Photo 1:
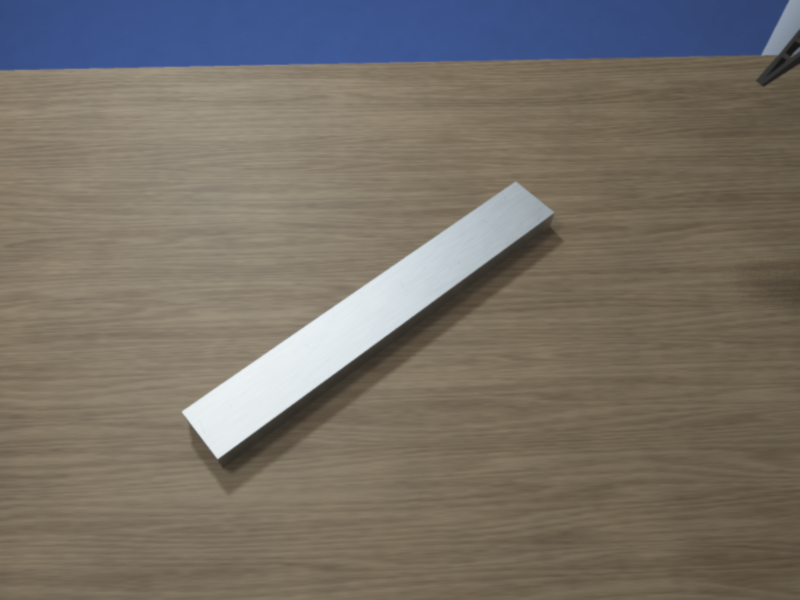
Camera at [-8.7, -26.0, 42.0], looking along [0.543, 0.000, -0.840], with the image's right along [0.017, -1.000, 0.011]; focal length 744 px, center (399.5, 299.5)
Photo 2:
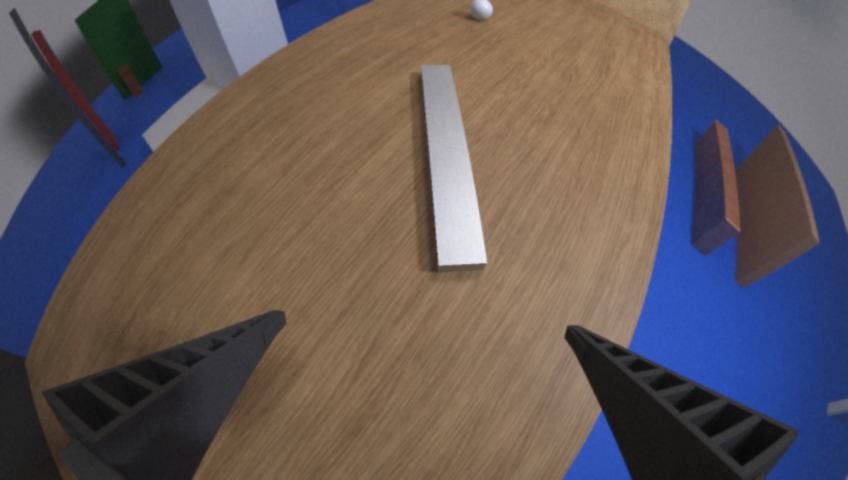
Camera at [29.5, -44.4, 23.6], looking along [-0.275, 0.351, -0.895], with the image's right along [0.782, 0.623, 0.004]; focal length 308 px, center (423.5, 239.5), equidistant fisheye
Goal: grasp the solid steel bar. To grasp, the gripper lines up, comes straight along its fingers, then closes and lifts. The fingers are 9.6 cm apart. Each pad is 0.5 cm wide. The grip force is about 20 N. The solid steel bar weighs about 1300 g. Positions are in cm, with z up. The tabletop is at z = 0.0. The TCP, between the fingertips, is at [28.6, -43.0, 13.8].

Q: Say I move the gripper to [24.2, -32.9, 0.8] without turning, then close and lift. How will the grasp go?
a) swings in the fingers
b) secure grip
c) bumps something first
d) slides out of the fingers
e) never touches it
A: a
